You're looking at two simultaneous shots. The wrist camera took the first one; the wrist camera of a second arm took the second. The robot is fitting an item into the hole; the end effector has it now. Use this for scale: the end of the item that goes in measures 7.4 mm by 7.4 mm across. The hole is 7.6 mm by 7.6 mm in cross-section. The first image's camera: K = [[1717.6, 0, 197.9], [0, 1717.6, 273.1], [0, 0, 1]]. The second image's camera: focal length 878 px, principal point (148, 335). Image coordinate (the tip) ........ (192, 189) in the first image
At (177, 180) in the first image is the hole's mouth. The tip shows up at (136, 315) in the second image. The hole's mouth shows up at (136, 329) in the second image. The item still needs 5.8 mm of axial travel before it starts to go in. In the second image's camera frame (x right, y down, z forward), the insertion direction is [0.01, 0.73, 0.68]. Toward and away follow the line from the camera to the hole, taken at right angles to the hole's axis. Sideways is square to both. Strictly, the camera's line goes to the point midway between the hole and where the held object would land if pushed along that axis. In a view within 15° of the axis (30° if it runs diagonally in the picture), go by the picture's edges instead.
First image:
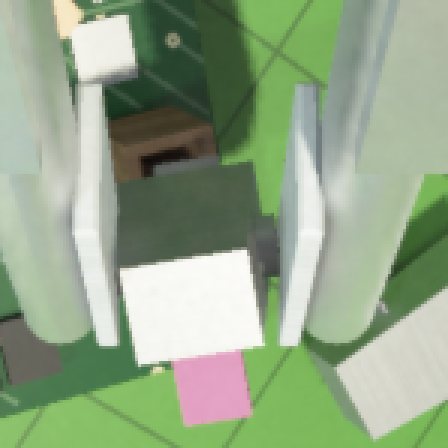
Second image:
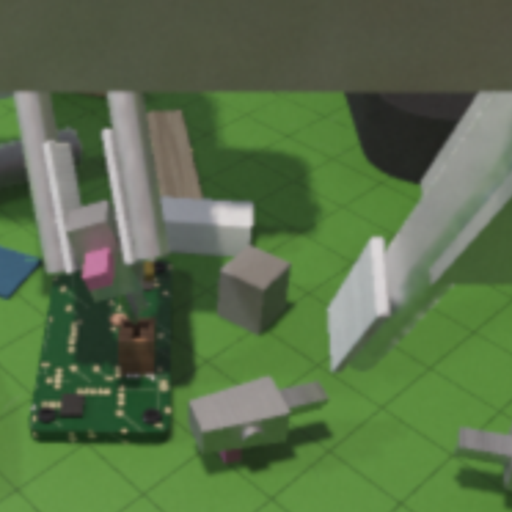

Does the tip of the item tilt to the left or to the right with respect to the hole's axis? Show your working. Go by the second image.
Tip at (136, 315)
30 mm back along its center line: (100, 242)
If it were straight, that would be at (134, 237)
The difference has a component of 35.2 px to the left
At about 3.5 px/mm, that's 35.2 / 3.5 = 10.1 mm
Its tail end leans asin(10.1 / 30) = 20° that way, so its tip points to the right
So: Right
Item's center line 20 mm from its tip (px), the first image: (192, 242)
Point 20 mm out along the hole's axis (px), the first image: (235, 215)
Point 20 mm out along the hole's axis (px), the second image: (135, 279)
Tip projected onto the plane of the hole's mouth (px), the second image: (136, 329)
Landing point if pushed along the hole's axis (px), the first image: (176, 180)
